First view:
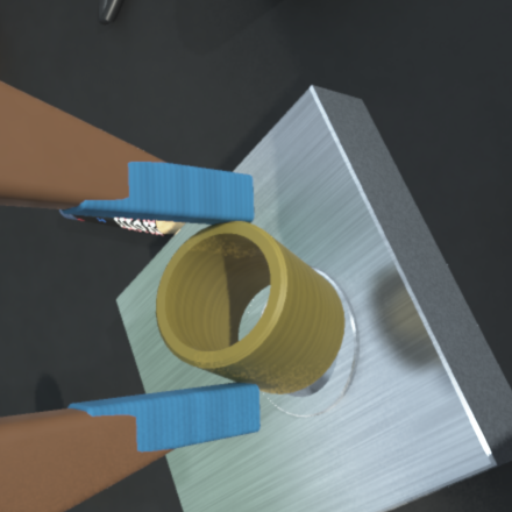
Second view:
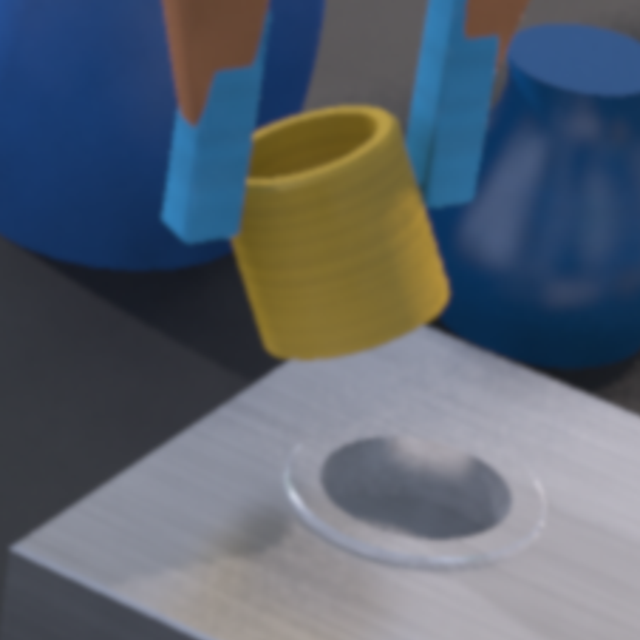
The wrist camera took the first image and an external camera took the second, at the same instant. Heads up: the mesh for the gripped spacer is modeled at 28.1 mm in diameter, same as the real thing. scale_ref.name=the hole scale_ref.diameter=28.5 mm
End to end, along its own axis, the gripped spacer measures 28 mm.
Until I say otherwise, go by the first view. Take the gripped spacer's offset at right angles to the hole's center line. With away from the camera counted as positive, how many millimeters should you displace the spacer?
16.5 mm
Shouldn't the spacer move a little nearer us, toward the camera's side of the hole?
No
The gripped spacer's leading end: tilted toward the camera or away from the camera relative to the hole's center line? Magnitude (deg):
away, 19°
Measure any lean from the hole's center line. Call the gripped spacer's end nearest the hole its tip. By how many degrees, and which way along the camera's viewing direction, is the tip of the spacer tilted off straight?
19° away from the camera
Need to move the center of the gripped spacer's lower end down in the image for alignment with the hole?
yes
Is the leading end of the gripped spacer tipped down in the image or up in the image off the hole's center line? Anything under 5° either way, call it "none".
down
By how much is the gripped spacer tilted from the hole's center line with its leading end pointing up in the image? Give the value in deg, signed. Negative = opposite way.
-16
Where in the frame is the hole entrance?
(295, 340)
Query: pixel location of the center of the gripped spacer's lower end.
(283, 329)
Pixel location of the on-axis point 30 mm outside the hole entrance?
(202, 348)
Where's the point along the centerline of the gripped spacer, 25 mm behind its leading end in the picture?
(223, 295)
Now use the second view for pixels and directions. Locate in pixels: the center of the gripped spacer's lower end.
(356, 315)
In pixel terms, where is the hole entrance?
(416, 487)
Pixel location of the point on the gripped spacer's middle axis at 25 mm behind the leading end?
(309, 161)
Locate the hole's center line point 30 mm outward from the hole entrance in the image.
(446, 308)
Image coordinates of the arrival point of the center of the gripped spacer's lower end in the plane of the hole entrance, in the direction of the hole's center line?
(337, 435)
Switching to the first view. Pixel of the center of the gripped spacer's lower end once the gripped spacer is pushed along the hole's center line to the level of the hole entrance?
(345, 325)
